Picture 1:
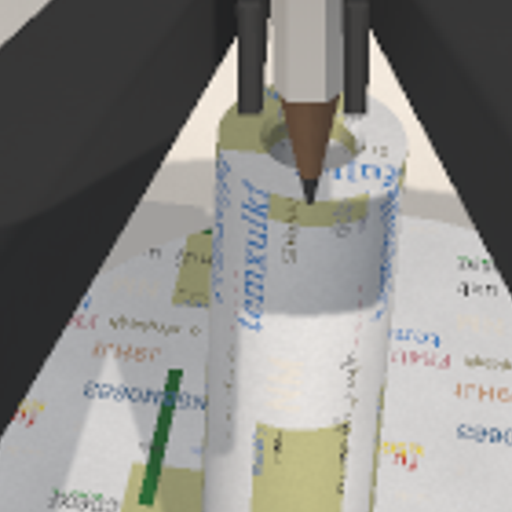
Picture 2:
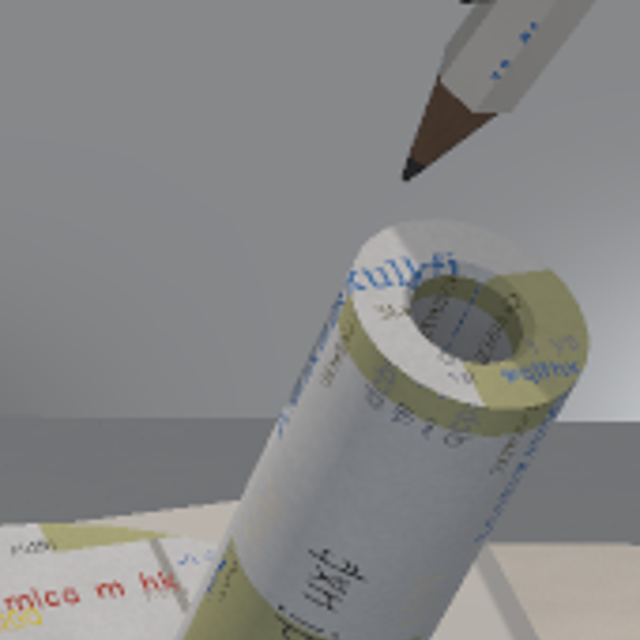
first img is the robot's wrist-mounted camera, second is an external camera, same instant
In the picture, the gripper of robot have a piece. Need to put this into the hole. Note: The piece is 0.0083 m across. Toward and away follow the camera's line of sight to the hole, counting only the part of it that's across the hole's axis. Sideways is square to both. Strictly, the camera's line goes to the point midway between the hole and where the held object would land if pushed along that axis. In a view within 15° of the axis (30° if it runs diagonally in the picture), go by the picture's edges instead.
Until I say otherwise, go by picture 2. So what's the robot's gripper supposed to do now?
Swing the piece's rear end 8.4° to the left and 2.8° further from the camera, pivoting on its leading end. Move the piece 1.07 cm to the right and 0.98 cm nearer to the camera. Then slide it straight in.
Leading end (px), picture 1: [310, 202]
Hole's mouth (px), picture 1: [312, 137]
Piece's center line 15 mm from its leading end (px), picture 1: [309, 78]
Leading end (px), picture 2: [405, 178]
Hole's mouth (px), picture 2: [470, 312]
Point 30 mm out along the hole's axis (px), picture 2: [599, 64]
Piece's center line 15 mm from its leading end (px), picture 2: [483, 72]
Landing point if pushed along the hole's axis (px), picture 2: [396, 196]
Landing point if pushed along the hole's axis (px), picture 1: [308, 218]
